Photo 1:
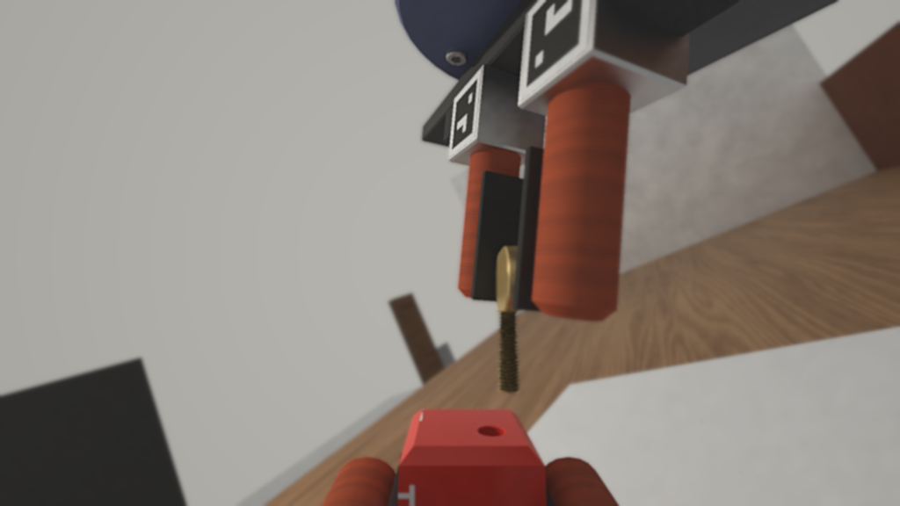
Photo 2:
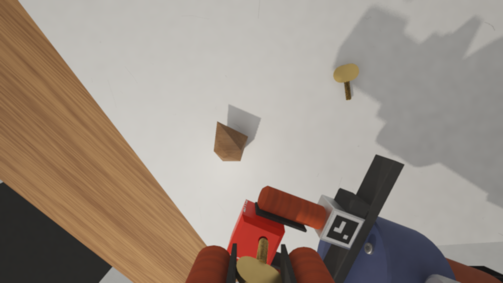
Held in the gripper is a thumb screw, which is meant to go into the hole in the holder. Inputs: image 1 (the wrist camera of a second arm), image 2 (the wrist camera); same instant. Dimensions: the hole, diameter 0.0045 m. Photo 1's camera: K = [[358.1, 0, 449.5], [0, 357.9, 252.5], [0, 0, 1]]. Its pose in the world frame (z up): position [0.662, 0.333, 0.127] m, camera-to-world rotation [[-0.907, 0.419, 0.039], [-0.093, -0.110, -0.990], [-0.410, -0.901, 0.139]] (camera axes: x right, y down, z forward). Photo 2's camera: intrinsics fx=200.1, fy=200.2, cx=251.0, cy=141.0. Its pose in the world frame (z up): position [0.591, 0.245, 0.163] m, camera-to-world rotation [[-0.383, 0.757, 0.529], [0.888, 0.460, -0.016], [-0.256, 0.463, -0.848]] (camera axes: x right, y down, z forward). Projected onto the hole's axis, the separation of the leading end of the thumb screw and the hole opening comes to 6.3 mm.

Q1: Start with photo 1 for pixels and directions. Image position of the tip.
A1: (508, 391)
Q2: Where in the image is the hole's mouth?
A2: (491, 430)
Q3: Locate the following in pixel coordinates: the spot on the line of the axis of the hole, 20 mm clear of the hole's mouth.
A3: (489, 312)
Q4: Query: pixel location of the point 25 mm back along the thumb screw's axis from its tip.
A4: (507, 251)
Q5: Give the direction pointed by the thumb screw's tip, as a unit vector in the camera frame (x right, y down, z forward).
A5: [-0.02, 0.98, -0.19]
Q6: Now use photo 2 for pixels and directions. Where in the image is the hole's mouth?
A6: (263, 241)
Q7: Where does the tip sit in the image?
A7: (263, 242)
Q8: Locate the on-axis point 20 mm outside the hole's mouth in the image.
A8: (262, 275)
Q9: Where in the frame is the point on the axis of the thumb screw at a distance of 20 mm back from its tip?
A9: (258, 277)
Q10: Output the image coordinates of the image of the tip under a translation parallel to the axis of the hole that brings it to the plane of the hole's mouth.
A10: (264, 234)
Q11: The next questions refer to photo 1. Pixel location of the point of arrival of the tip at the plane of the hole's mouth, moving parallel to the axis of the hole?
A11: (509, 428)
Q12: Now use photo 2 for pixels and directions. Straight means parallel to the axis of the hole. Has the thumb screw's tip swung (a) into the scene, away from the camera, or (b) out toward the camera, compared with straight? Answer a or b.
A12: a
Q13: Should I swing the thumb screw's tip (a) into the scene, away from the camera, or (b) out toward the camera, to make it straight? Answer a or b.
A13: b
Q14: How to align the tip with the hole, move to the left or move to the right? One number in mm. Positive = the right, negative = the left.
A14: -0.3
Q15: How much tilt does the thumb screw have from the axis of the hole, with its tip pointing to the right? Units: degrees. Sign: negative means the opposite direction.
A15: 4
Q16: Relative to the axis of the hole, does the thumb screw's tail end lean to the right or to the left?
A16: Left
